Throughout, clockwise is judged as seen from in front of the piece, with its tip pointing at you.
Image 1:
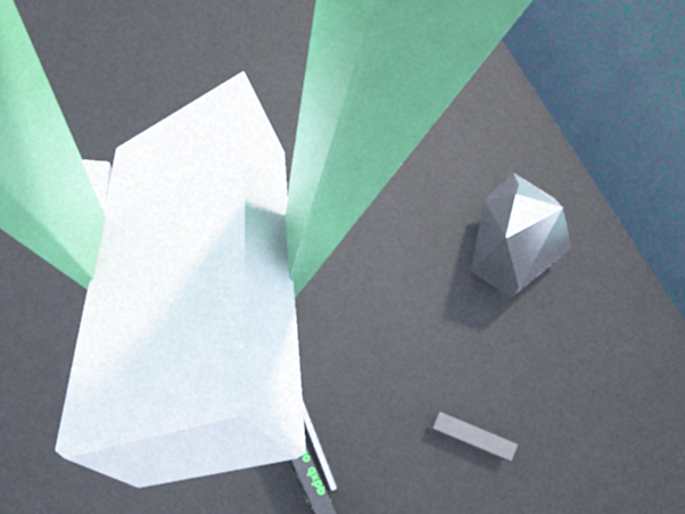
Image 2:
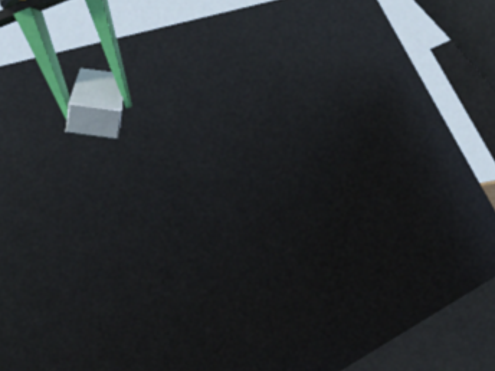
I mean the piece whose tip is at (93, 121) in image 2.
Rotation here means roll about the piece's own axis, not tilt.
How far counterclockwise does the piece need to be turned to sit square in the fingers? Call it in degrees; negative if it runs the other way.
29
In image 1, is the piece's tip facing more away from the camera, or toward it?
Away
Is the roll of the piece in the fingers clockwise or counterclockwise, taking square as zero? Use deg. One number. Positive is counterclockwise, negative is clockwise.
-29
